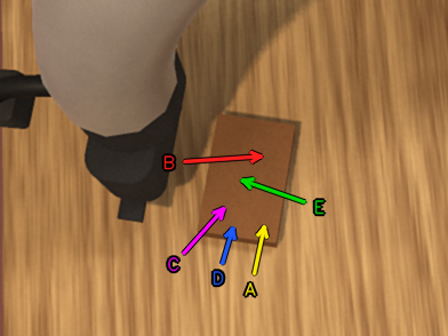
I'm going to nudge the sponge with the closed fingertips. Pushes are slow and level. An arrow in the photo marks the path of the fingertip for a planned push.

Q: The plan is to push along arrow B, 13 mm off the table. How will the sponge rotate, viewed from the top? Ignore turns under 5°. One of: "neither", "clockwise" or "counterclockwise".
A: clockwise
